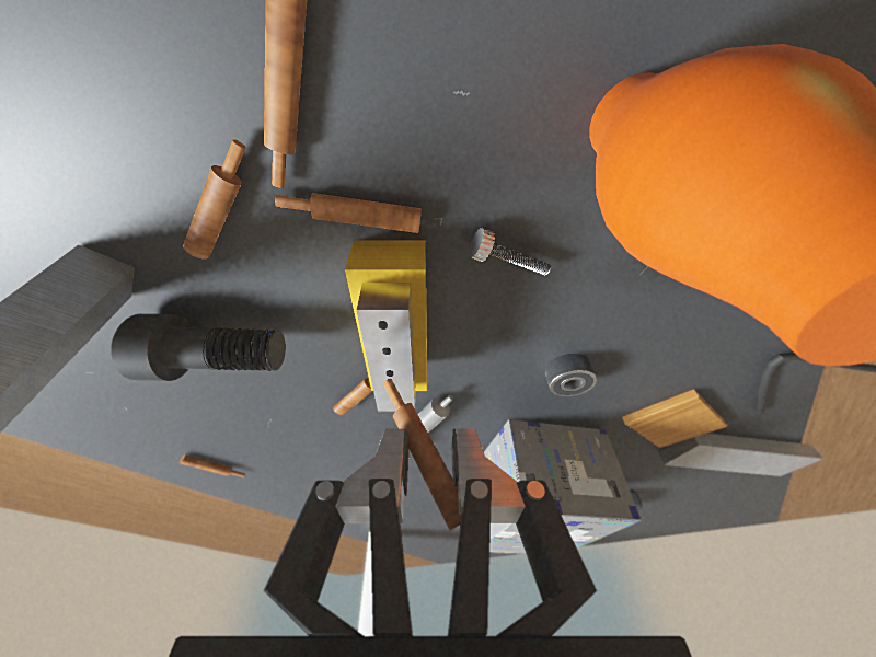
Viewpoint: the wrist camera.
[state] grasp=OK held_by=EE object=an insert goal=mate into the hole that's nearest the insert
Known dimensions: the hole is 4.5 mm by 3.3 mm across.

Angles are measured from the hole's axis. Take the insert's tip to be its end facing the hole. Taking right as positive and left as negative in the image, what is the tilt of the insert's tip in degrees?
-29.6°
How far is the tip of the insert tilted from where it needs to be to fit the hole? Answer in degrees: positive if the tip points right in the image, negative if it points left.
-29.6°
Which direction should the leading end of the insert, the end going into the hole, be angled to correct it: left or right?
right
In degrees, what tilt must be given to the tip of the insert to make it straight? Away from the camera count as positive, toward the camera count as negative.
+3.2°
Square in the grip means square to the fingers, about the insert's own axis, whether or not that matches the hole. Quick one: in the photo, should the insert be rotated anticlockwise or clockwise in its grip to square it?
It should be rotated anticlockwise in its grip.
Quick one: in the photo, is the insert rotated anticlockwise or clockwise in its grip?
It's rotated clockwise in its grip.
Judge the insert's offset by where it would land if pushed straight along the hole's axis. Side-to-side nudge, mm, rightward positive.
-1.6 mm
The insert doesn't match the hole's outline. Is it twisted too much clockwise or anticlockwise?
clockwise
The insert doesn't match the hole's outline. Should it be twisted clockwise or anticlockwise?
anticlockwise
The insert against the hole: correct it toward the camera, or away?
toward the camera
